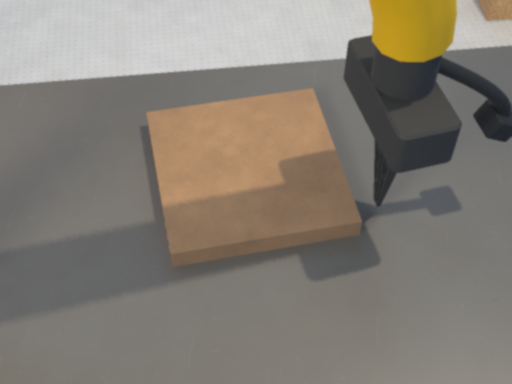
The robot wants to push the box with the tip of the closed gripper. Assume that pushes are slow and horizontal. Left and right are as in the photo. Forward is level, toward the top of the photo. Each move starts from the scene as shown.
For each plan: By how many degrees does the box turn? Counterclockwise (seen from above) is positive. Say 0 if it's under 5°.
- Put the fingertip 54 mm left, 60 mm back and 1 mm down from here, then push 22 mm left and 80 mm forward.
16
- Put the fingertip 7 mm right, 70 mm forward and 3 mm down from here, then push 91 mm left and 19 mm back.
0
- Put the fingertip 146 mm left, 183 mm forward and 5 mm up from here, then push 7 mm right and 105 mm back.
0
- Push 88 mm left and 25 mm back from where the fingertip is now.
-19
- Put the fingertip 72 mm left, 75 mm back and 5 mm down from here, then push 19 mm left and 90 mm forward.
14
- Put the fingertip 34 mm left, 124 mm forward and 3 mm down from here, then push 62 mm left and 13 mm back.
11
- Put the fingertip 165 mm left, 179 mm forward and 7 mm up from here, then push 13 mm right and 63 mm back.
0
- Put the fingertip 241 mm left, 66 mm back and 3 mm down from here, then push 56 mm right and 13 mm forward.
9
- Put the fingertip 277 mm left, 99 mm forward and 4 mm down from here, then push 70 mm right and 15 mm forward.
-13
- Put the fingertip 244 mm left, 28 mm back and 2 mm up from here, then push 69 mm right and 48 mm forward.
0
